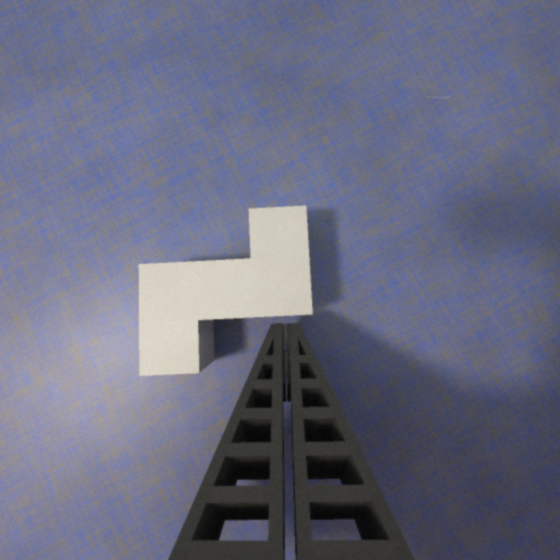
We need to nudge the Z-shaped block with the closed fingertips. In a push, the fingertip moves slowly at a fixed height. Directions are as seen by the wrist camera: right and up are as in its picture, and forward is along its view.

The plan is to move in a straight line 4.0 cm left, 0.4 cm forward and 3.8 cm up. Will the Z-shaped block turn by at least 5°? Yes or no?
Yes

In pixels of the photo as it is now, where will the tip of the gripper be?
(195, 245)

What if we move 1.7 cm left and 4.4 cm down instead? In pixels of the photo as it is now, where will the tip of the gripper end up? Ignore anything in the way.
(246, 435)

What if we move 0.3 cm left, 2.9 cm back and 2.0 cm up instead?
(278, 290)
